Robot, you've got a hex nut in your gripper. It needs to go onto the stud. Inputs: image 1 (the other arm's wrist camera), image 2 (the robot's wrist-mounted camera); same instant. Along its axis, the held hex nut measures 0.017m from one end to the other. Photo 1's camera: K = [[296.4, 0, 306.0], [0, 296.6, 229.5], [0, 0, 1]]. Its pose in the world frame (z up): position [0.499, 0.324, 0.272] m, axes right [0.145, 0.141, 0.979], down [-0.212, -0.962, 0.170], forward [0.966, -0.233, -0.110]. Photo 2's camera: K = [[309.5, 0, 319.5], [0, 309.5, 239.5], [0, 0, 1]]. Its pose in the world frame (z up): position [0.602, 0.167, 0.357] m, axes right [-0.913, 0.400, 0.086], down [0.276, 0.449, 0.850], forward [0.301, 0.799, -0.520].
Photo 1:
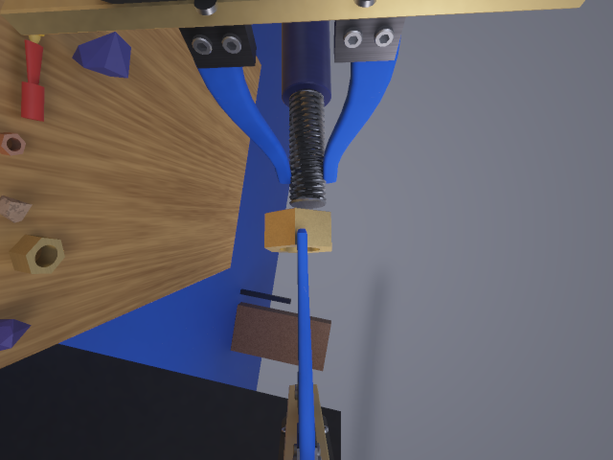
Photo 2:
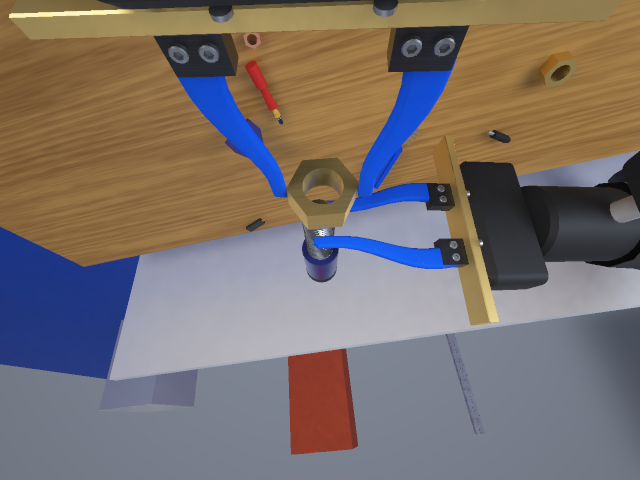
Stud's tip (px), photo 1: (307, 205)
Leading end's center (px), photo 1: (299, 216)
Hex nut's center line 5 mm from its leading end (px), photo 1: (299, 226)
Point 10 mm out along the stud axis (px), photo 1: (308, 223)
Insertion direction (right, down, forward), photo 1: [-0.01, -0.99, 0.16]
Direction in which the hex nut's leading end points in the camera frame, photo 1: [0.00, -0.98, 0.18]
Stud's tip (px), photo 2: (318, 213)
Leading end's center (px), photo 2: (322, 201)
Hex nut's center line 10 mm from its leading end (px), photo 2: (322, 192)
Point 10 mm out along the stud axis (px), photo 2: (317, 206)
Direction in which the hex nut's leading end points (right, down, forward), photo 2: [-0.01, 0.35, 0.94]
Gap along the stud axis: 6.7 mm
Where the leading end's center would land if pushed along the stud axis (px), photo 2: (322, 206)
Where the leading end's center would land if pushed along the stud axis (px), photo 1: (299, 204)
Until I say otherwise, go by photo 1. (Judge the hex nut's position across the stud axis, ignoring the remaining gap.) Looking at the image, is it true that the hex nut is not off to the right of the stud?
Yes
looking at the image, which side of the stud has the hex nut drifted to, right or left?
left
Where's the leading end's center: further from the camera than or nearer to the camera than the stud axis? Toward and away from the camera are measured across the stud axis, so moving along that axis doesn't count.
Nearer
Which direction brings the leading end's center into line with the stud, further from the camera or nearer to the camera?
Further
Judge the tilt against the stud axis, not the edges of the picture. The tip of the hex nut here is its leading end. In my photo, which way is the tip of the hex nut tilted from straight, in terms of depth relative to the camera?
Away from the camera
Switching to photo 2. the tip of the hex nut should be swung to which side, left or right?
right
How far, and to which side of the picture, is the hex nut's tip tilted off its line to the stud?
2° to the left
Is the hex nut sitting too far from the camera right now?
Yes
